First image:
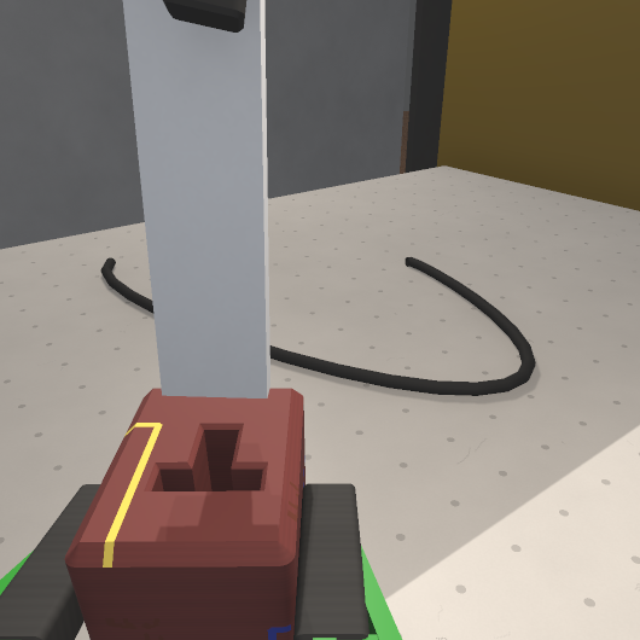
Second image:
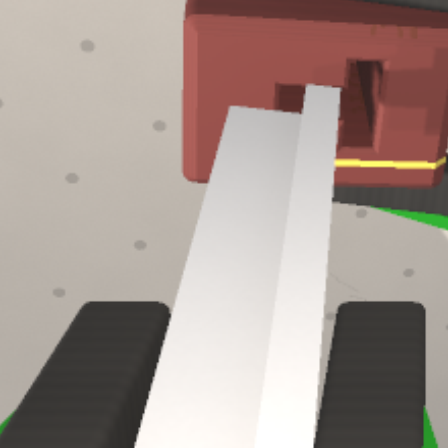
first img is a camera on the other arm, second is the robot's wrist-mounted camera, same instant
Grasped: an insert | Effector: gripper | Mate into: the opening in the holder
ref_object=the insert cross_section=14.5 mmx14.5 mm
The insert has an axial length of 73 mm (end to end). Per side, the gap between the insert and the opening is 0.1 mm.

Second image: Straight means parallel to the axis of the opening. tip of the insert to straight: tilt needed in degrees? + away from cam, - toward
-2°

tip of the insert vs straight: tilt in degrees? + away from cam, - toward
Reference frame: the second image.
+2°

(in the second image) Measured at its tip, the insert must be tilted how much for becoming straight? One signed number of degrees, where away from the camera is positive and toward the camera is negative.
-2°

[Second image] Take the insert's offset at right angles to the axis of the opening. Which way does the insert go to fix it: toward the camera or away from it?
Away from the camera, 2 mm.

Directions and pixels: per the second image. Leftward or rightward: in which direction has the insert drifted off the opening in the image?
Leftward

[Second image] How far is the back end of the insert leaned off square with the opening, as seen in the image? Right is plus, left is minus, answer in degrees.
-6°
